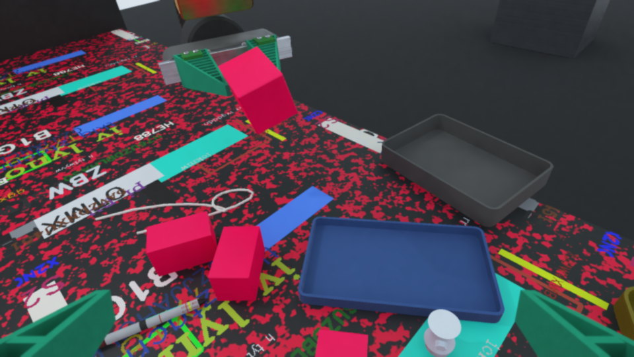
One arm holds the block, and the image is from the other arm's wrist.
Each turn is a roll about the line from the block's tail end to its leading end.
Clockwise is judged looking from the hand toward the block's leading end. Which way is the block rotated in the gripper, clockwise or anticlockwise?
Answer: Clockwise
